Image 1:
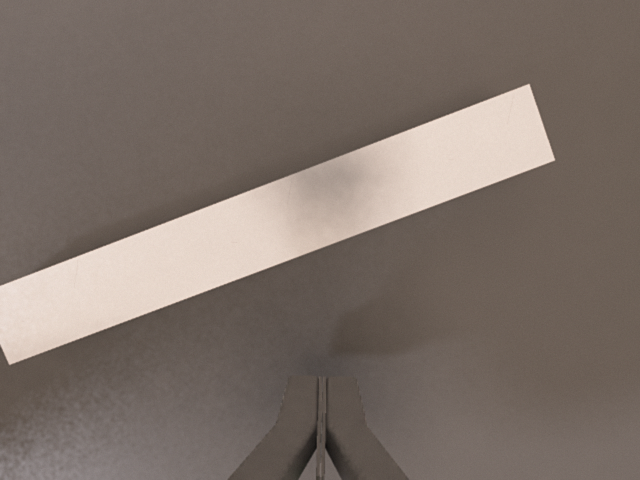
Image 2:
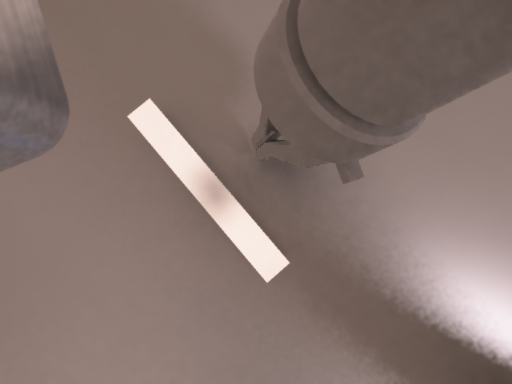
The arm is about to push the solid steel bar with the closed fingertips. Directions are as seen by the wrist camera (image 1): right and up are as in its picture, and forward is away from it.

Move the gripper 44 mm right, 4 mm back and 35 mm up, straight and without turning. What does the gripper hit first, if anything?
Nothing

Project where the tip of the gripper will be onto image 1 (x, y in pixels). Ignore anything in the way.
(490, 258)

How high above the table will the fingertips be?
16 mm
